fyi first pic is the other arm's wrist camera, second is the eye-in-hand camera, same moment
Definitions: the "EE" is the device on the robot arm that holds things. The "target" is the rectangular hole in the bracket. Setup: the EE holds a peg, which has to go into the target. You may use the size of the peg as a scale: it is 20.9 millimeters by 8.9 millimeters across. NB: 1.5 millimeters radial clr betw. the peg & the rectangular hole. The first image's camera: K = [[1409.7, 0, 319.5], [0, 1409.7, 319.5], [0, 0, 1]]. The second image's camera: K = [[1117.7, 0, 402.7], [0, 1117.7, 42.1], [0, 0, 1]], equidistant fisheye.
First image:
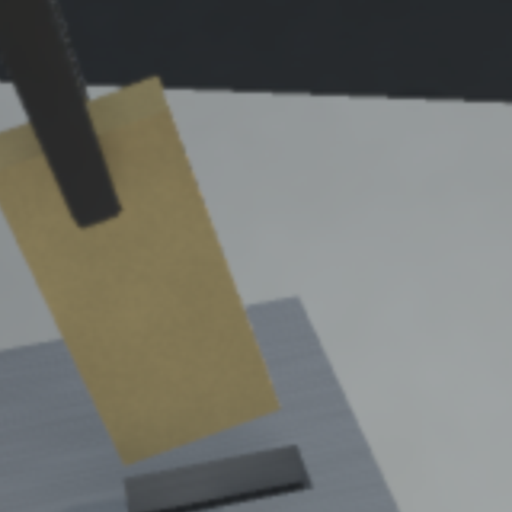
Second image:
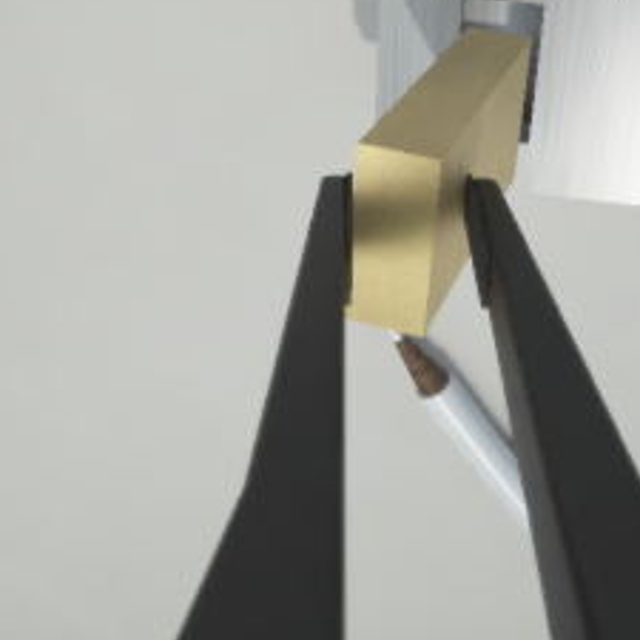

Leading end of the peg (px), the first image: x=197, y=416
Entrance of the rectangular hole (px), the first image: x=216, y=483
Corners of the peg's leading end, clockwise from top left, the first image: x=116, y=423, x=267, y=368, x=281, y=409, x=124, y=466
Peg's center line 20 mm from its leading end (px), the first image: x=146, y=295
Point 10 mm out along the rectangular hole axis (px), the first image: x=205, y=417
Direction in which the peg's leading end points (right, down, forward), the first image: [0.26, 0.77, 0.59]
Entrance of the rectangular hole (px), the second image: x=496, y=72
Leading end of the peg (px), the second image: x=491, y=103
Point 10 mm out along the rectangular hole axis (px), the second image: x=490, y=108
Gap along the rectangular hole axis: 10 mm
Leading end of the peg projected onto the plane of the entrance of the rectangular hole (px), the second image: x=497, y=66
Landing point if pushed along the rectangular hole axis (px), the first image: x=208, y=484

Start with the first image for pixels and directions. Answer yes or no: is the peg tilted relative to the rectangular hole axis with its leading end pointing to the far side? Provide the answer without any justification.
Yes

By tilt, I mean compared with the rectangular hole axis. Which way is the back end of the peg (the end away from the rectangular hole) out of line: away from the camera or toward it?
Toward it

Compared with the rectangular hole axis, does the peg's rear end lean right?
No

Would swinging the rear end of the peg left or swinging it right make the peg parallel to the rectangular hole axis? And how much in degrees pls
11 degrees right

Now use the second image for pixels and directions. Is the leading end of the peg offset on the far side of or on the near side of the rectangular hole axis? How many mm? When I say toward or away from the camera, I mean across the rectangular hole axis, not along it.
1 mm to the near side

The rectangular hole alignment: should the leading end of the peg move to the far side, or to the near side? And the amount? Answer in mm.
1 mm to the far side
